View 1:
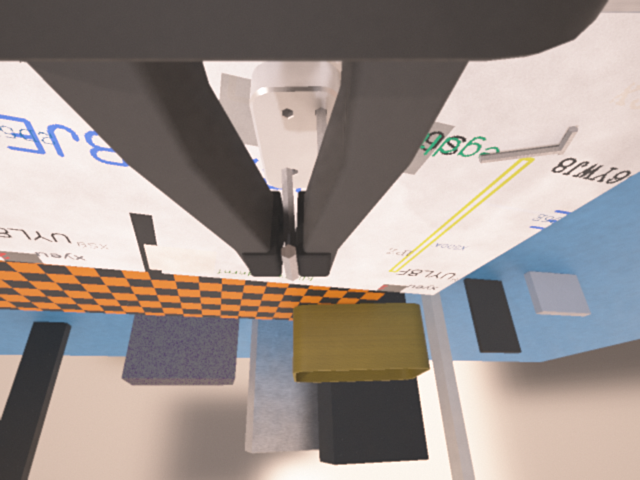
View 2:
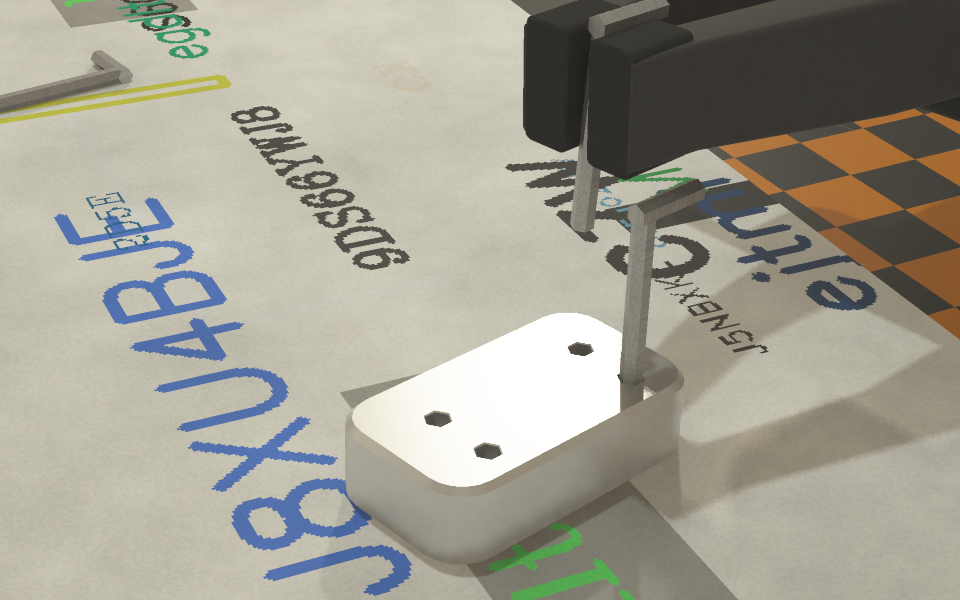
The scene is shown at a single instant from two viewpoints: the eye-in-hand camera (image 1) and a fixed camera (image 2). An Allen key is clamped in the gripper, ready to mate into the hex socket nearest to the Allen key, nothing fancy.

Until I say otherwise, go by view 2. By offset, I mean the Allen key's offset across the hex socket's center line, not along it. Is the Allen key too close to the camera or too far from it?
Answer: Too close
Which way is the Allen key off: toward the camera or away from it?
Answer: Toward the camera, 1.2 mm.
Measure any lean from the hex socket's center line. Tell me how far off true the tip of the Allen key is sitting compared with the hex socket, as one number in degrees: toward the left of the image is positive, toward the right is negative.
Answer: 3°
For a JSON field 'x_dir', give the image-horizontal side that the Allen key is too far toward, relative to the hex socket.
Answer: left
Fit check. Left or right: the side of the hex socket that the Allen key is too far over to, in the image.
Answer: Left
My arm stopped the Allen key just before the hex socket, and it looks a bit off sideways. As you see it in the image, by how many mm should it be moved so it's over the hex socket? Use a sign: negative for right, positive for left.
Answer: -1.3 mm
